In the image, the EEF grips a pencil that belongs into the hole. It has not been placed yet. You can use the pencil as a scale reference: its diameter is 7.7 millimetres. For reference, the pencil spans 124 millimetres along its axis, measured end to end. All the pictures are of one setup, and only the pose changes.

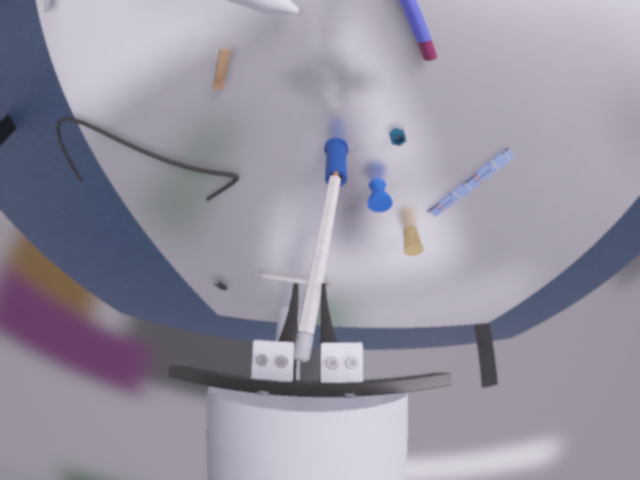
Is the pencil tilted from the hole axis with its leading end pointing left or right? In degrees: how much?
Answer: Right, 6.2°

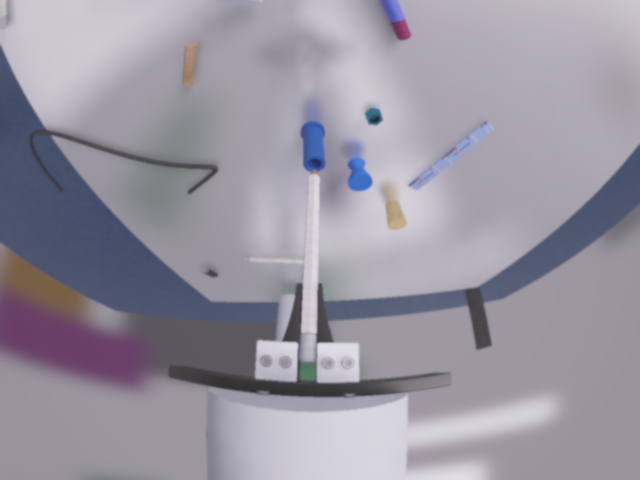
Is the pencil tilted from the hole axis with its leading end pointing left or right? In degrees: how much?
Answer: Right, 3.2°

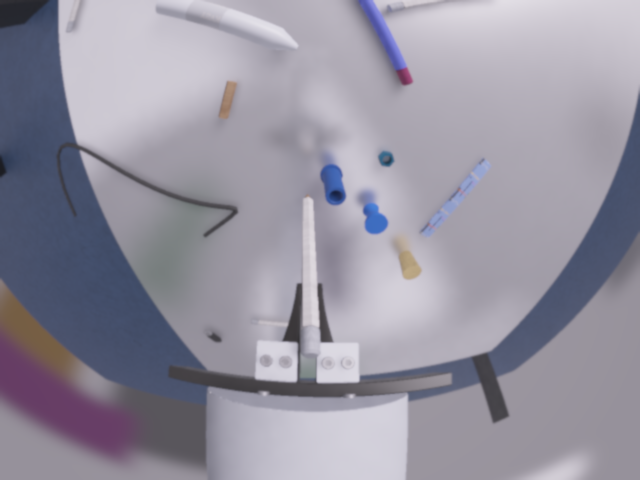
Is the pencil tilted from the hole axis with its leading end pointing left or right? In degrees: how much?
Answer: 0.0°

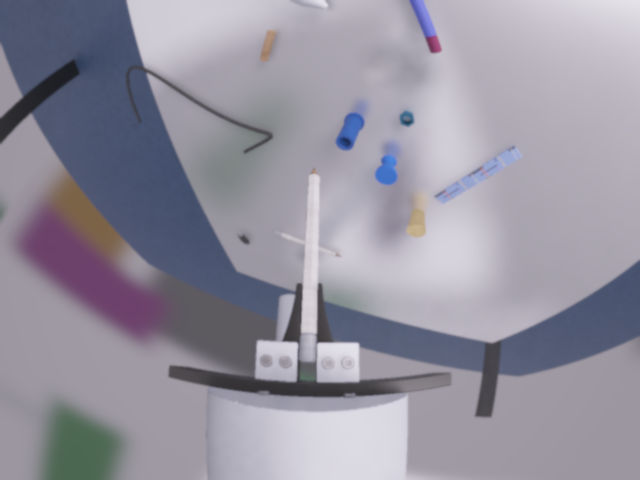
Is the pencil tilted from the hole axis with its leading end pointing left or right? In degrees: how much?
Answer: Left, 15.8°

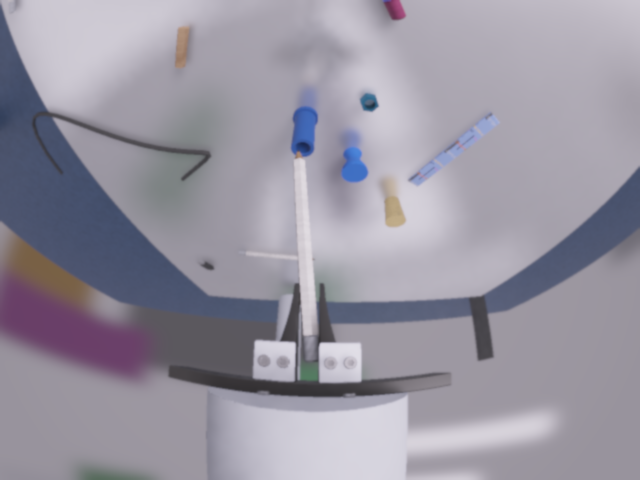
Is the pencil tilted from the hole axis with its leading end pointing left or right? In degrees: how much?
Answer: Left, 6.2°

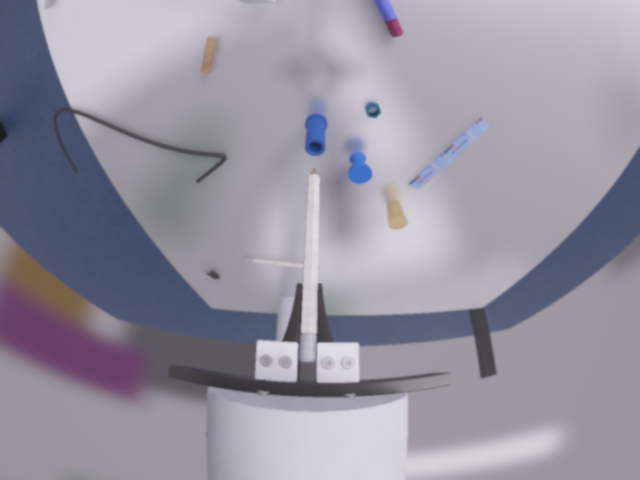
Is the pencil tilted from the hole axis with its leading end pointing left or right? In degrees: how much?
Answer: 0.0°

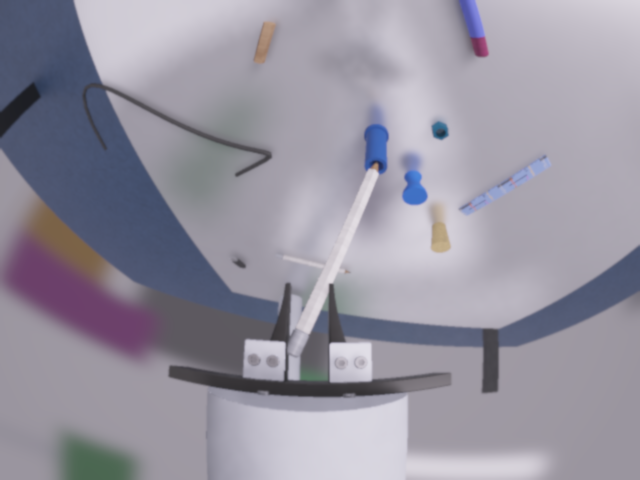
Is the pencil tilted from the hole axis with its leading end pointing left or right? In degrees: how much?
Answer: Right, 14.6°

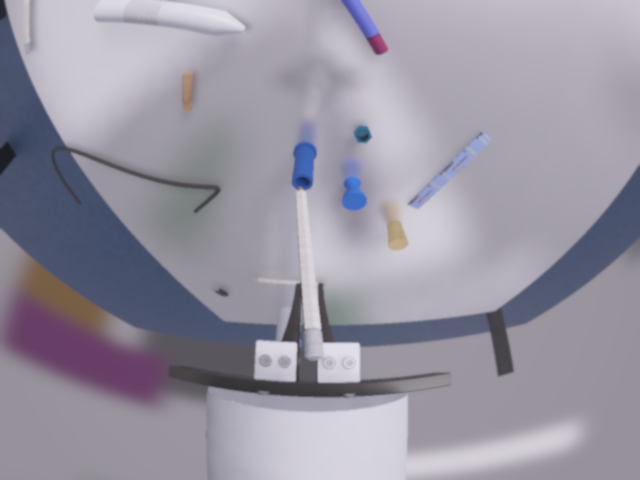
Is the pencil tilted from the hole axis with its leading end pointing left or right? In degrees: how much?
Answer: Left, 5.2°
